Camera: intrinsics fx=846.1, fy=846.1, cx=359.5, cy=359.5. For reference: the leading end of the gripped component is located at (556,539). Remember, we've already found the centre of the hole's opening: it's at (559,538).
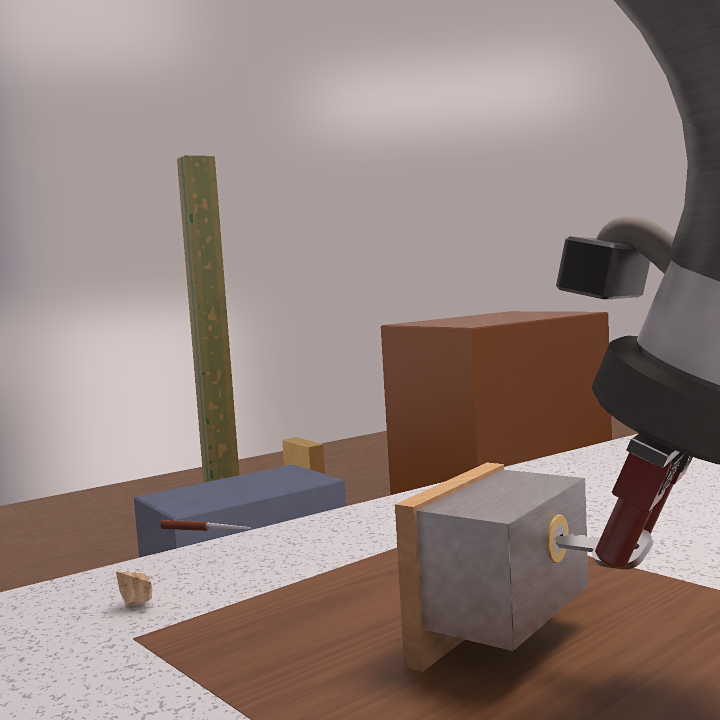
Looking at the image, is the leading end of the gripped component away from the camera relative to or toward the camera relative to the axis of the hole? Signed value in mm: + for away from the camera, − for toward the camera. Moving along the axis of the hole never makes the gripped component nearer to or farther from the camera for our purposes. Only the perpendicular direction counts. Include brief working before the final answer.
Tip at (556,539), hole at (559,538)
Gap along the axis ≈ 2.9 mm
Pushed straight in, it lands at (551,538)
Its miss has a component of 8.3 px toward the camera
Scale that way ≈ 0.81 px/mm
Offset = 8.3 / 0.81 = 10.2 mm
Answer: -10.2

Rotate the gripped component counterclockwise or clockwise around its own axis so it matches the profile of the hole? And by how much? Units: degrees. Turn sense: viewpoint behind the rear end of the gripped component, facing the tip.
Clockwise, 24 degrees

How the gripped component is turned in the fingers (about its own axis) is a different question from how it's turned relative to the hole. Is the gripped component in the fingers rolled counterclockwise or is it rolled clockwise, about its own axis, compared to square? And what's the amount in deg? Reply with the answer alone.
Counterclockwise, 23 degrees

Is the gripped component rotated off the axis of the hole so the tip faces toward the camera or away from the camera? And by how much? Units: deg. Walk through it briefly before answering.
Tip at (556,539)
30 mm back along its center line: (610,546)
If it were straight, that would be at (616,548)
The difference has a component of 5.0 px toward the camera
At about 0.75 px/mm, that's 5.0 / 0.75 = 6.7 mm
Its rear end leans asin(6.7 / 30) = 13° that way, so its tip points away from the camera
Answer: Away, 13 degrees
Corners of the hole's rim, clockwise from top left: (555,538), (562,533), (563,539), (555,544)
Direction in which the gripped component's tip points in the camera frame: [-0.65, 0.05, 0.75]
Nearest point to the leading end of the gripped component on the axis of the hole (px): (564,539)
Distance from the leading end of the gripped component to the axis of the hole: 10.1 mm
